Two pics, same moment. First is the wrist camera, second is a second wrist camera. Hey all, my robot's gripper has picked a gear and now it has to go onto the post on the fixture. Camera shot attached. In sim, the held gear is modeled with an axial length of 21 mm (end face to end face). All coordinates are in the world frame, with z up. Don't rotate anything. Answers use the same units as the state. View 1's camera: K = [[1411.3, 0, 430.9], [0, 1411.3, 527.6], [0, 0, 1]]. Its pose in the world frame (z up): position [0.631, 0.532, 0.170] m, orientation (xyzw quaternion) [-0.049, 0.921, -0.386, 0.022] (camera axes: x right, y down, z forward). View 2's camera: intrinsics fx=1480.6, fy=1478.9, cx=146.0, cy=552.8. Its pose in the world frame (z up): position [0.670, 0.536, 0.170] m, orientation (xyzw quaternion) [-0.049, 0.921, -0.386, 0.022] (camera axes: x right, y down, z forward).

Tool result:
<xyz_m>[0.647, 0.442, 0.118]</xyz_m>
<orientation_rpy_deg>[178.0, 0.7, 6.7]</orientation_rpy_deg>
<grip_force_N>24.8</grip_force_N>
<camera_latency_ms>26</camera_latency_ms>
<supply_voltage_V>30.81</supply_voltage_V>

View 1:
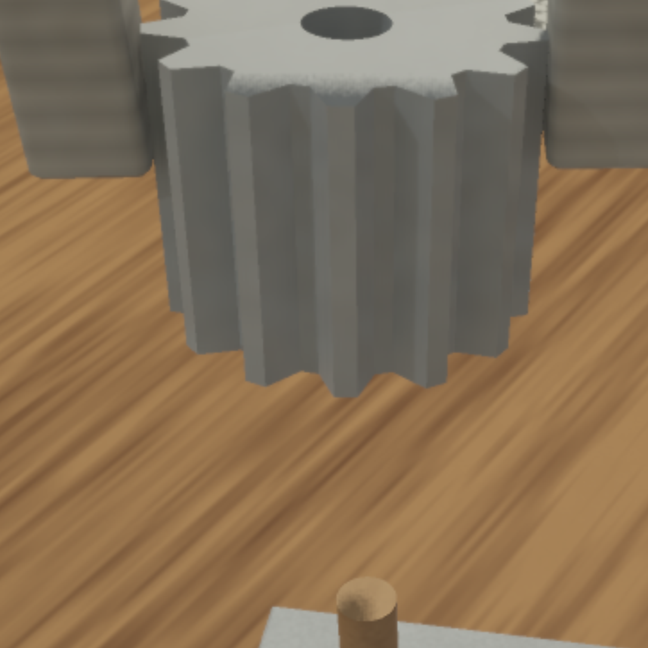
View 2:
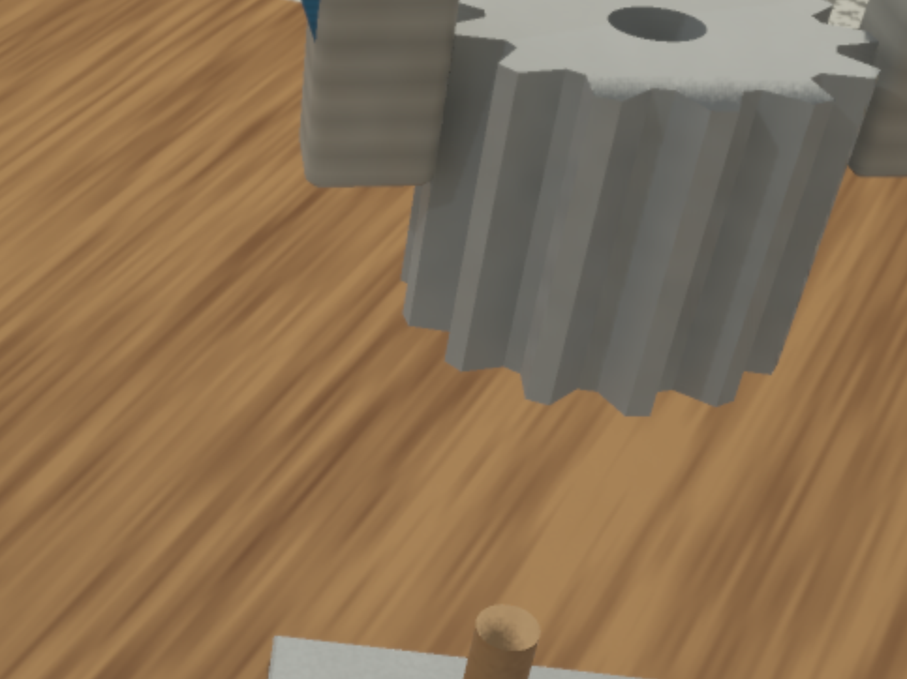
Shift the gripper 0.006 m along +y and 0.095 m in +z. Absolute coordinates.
[0.647, 0.448, 0.213]
